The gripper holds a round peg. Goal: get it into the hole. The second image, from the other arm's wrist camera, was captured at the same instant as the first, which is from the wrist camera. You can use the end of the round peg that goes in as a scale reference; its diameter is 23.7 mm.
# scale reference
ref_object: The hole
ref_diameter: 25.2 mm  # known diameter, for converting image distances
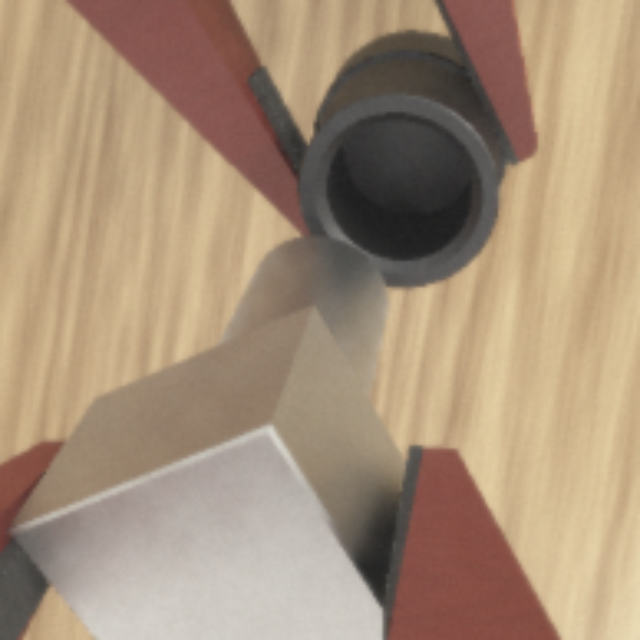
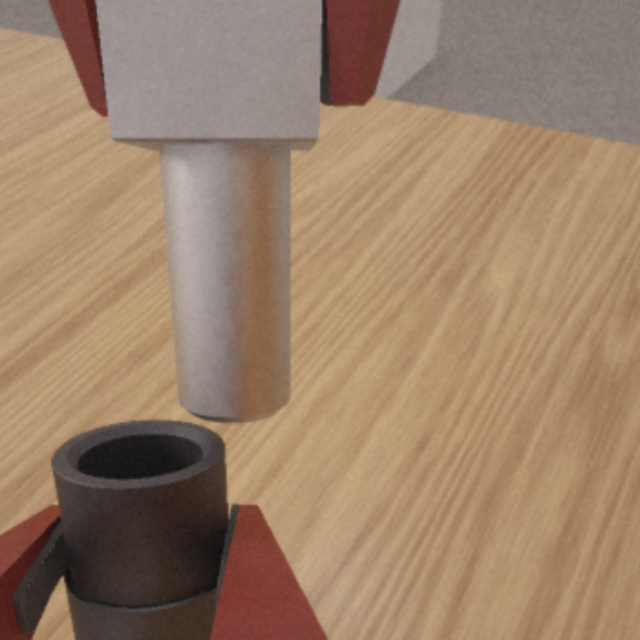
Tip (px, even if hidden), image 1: [321, 295]
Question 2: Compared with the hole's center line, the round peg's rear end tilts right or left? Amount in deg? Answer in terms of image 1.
0°
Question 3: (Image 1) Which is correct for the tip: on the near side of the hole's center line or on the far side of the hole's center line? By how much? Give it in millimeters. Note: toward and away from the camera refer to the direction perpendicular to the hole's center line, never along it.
Far side, 19 mm
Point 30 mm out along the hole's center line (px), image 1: [381, 264]
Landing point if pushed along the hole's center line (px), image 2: [236, 432]
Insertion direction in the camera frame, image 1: [0.02, -0.48, 0.88]
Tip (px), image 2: [235, 406]
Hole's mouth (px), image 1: [398, 196]
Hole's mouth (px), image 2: [140, 448]
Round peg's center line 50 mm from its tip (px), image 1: [266, 451]
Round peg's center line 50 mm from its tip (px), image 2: [225, 144]
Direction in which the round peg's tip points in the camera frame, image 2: [0.00, 0.91, 0.41]
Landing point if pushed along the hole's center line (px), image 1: [326, 281]
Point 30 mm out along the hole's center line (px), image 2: [124, 299]
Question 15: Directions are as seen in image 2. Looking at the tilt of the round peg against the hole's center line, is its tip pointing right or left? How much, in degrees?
0°
